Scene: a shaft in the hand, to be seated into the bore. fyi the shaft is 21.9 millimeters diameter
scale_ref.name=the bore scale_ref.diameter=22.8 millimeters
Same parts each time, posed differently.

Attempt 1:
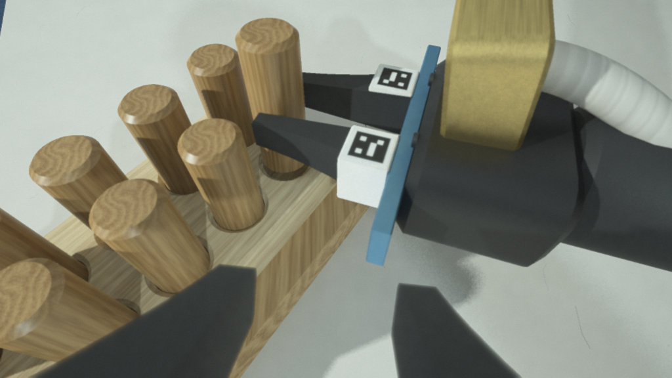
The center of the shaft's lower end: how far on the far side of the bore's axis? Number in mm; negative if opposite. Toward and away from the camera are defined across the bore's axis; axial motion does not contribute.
-0.1
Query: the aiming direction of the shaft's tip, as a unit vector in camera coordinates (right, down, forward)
[-0.01, 0.61, 0.80]

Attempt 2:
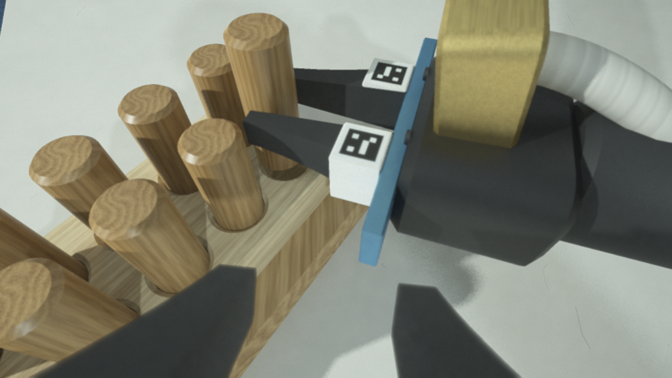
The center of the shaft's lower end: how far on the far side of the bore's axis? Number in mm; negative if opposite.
-0.2
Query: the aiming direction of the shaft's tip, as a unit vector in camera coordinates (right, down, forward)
[0.01, 0.59, 0.81]

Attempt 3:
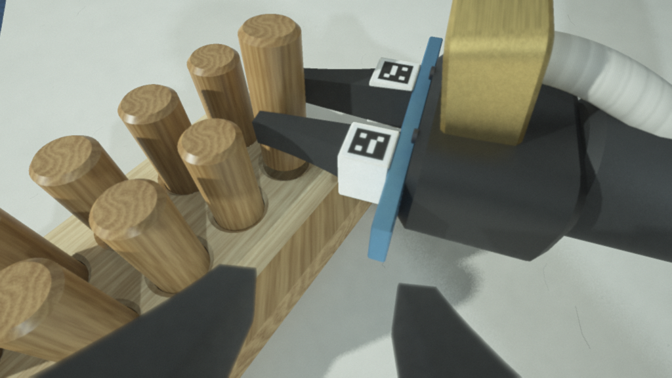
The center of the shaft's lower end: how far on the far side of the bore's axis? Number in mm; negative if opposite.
-0.1
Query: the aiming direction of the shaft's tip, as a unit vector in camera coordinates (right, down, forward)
[-0.02, 0.63, 0.77]

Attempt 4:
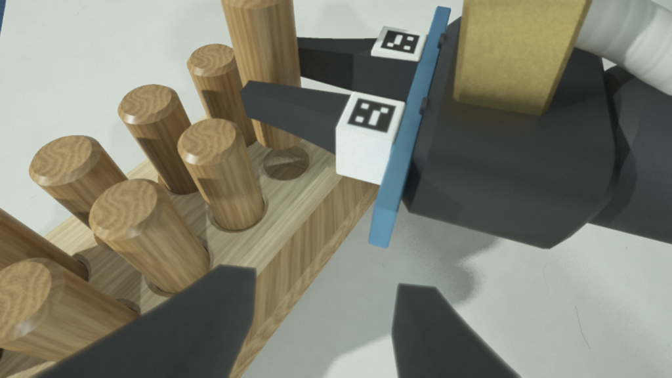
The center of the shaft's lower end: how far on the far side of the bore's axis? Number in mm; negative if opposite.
0.0
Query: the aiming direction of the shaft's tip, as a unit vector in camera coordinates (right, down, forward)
[0.00, 0.58, 0.82]

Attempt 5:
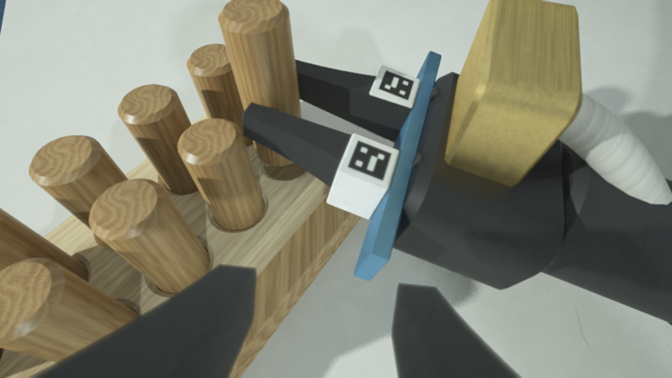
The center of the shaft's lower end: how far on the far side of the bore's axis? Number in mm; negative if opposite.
-4.5
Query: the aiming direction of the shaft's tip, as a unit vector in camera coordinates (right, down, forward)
[0.01, 0.59, 0.80]

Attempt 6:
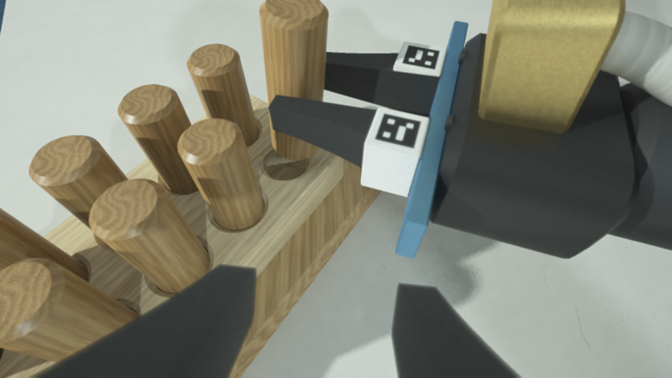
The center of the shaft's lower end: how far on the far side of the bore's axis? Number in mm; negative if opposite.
-1.7
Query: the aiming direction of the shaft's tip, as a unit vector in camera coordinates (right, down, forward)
[-0.08, 0.58, 0.81]

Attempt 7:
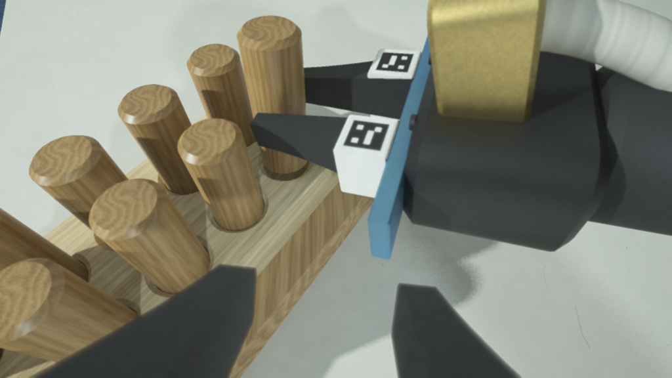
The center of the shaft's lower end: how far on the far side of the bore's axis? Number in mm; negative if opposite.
-1.9
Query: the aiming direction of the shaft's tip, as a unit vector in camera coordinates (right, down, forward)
[-0.02, 0.62, 0.78]

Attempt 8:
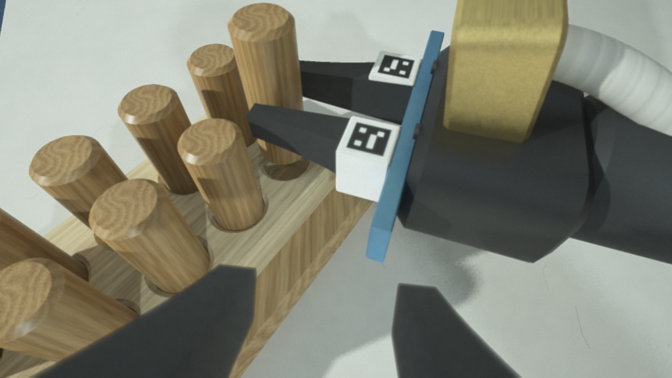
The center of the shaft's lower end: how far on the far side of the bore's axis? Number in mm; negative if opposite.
0.2
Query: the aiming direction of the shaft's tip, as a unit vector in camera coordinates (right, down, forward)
[0.00, 0.58, 0.82]
